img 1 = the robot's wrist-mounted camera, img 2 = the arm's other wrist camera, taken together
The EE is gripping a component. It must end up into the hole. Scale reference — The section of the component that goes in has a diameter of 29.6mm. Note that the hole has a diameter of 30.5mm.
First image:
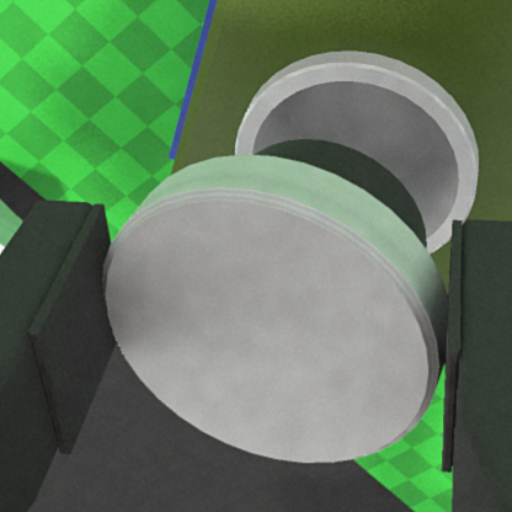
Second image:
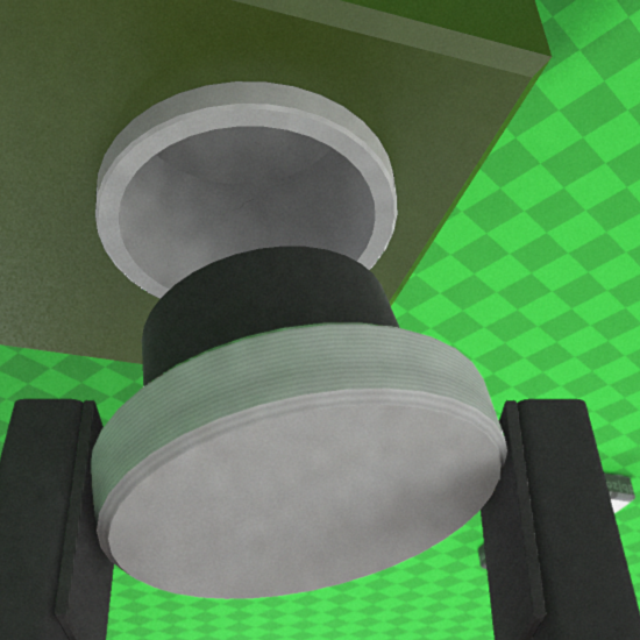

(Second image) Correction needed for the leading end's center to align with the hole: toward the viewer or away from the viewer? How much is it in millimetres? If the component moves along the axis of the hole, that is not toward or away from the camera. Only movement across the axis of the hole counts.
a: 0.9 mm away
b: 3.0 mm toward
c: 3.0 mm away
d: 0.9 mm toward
d
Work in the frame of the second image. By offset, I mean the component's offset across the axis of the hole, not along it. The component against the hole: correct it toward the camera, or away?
toward the camera
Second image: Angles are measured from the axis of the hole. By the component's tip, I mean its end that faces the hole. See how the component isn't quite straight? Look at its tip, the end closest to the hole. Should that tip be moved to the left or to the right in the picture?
Right
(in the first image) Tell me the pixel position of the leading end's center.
[326, 229]
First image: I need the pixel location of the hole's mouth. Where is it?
[354, 174]
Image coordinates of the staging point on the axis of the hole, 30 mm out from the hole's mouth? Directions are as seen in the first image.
[316, 306]
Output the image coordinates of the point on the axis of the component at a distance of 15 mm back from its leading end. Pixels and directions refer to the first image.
[288, 298]
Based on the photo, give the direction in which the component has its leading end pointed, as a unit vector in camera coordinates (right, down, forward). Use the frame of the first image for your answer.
[0.23, -0.57, 0.79]
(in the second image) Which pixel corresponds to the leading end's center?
[266, 331]
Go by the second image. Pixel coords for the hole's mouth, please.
[248, 226]
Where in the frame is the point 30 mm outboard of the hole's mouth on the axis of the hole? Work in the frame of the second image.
[258, 441]
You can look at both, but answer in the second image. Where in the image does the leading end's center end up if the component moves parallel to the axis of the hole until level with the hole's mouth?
[260, 230]
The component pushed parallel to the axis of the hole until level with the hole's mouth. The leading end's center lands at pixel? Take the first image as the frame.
[345, 168]
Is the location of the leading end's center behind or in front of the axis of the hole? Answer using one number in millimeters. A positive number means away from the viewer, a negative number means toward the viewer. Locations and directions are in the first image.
-0.5
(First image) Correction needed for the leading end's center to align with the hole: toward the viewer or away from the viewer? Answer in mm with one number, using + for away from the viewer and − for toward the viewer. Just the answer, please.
0.5
